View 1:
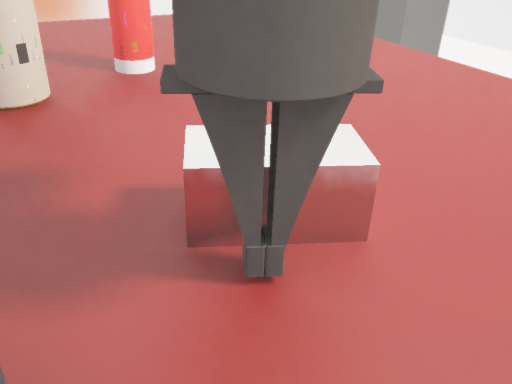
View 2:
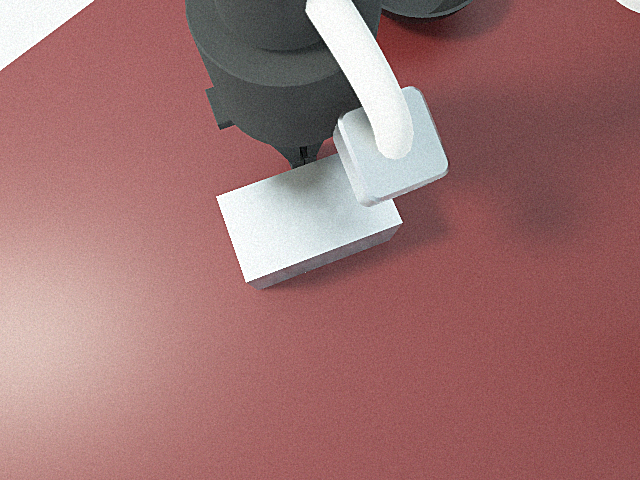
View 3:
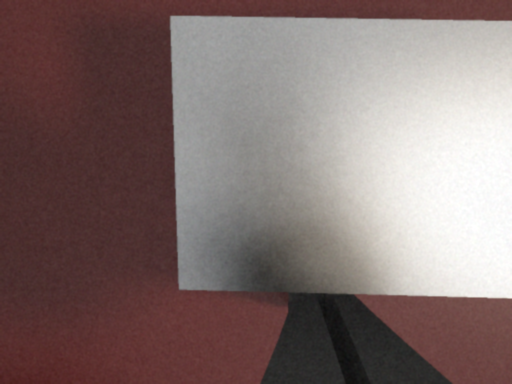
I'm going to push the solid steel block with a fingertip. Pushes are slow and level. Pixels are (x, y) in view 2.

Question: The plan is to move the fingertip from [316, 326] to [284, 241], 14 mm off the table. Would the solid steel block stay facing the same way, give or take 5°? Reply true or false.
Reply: false
